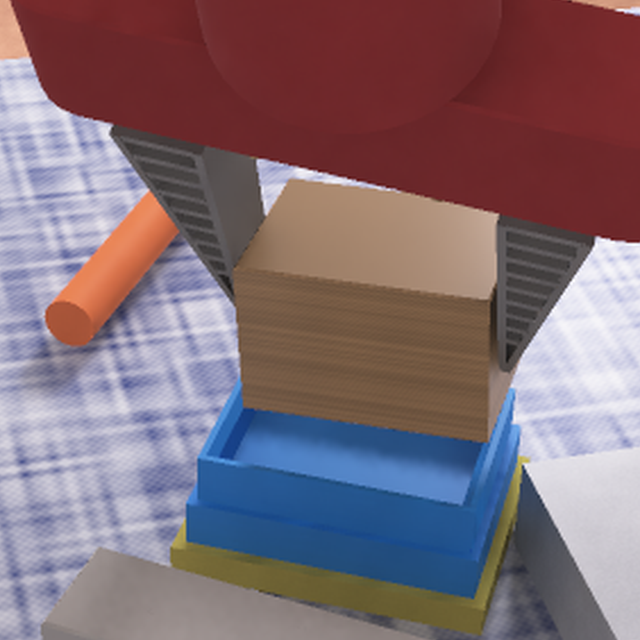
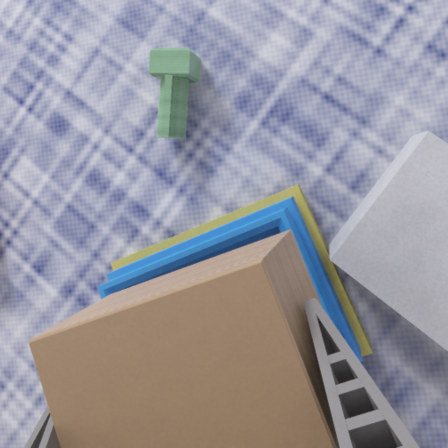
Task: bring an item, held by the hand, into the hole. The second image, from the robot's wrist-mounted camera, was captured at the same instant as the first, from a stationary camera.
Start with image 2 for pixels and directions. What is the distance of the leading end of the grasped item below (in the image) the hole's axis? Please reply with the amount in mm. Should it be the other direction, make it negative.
-3

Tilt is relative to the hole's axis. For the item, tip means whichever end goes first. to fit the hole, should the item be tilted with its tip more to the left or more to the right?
left

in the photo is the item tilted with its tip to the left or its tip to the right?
right

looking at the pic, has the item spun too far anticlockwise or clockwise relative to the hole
clockwise

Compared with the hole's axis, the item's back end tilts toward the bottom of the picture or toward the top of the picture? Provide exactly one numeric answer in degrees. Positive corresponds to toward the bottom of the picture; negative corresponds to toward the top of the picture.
+2

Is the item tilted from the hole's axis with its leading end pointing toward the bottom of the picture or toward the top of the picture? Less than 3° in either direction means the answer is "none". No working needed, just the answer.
none
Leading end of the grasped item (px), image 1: (388, 376)
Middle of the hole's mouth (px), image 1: (361, 422)
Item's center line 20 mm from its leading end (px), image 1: (386, 299)
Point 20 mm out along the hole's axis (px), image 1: (365, 349)
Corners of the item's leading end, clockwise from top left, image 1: (297, 314), (524, 345), (486, 443), (245, 407)
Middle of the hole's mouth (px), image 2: (217, 327)
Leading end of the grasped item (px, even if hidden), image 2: (222, 335)
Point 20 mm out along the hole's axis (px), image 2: (198, 353)
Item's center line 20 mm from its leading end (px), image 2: (197, 368)
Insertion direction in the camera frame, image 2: [0.24, 0.07, 0.97]
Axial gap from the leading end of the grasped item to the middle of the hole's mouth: 14 mm
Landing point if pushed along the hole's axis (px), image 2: (232, 319)
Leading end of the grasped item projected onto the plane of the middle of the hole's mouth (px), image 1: (384, 425)

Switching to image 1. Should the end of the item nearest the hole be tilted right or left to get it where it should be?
left

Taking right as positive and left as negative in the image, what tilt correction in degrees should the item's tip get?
-4°
